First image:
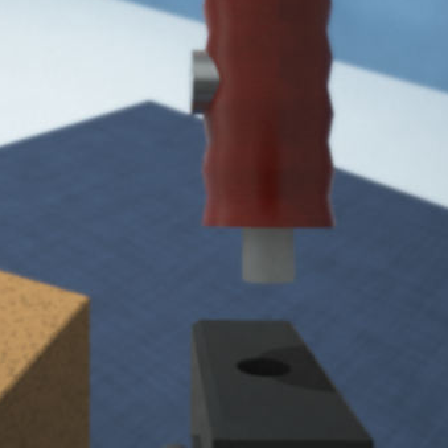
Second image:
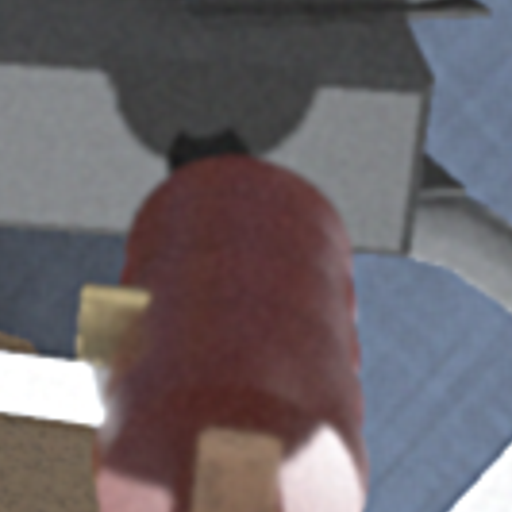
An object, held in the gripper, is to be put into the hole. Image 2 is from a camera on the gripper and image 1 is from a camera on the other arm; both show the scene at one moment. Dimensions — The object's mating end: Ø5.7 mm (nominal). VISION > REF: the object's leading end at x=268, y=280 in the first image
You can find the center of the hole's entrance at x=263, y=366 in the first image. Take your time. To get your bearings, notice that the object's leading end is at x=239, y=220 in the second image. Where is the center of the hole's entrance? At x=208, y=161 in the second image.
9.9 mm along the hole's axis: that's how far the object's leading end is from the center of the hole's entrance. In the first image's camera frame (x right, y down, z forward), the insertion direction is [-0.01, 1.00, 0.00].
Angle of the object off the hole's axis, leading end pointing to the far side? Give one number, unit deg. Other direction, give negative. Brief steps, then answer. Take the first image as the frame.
If it were straight, the object would be seen about 78° from end-on
It's seen about 84° from end-on
Its tail end leans 84 - 78 = 6° to the far side, so its leading end points to the near side
=> -6

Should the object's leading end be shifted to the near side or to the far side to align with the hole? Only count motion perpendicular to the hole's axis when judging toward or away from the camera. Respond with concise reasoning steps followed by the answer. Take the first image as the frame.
The first image: leading end at x=268, y=280, hole at x=263, y=366
The second image: leading end at x=239, y=220, hole at x=208, y=161
Let g be the gap along the axis, d the offset away from the first image's camera, and s the offset to the right in the first image
s ≈ 0.4 mm
In the first image it looks 8.9 mm out along the axis: 0.95 g + 0.32 d = 8.9
In the second image it looks 1.4 mm across the axis (right is positive): -0.91 d + 0.41 s = 1.4
Solving: g = 9.8 mm, d = -1.4 mm
=> Far side

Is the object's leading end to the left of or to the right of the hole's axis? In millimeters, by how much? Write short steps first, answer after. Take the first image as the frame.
Leading end at x=268, y=280, hole at x=263, y=366
Gap along the axis ≈ 9.9 mm
Pushed straight in, it lands at x=267, y=371
Its miss has a component of 3.7 px right
Scale that way ≈ 9.16 px/mm
Offset = 3.7 / 9.16 = 0.4 mm
=> Right, 0.4 mm

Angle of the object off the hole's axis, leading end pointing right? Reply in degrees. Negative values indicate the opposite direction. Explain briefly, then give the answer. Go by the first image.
Leading end at x=268, y=280
20 mm back along its center line: x=267, y=99
If it were straight, that would be at x=270, y=98
The difference has a component of 3.5 px left
At about 9.11 px/mm, that's 3.5 / 9.11 = 0.4 mm
Its tail end leans asin(0.4 / 20) = 1° that way, so its leading end points right
=> 1
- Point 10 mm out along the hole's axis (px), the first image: x=264, y=277
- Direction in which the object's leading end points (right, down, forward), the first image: [-0.01, 0.99, -0.11]
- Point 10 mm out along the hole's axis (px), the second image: x=219, y=222
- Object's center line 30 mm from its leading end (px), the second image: x=229, y=461
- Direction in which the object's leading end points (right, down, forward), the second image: [0.17, -0.28, 0.94]
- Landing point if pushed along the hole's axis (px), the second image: x=226, y=160
